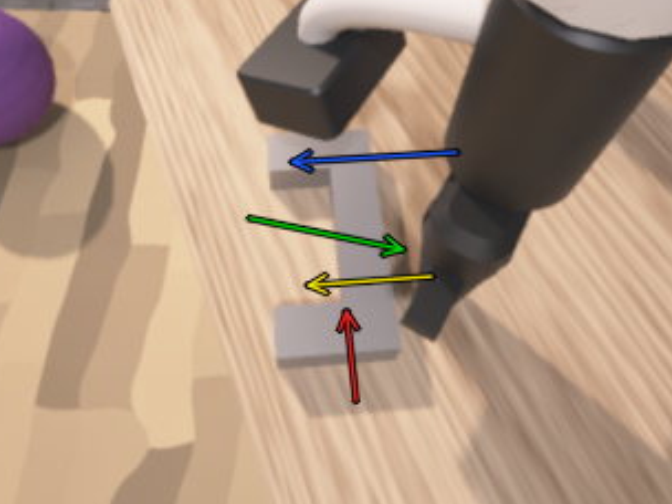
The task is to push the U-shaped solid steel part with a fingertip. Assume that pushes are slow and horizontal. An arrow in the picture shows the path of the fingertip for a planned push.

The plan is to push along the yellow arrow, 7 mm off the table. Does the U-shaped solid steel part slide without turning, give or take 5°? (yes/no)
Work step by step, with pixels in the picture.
The push goes from (432, 276) to (308, 285).
In the picture, it goes mostly left.
The center of mass is at (339, 238).
The push's line passes below the center of mass.
Pushing left, below the center of mass, turns it clockwise.
Answer: no
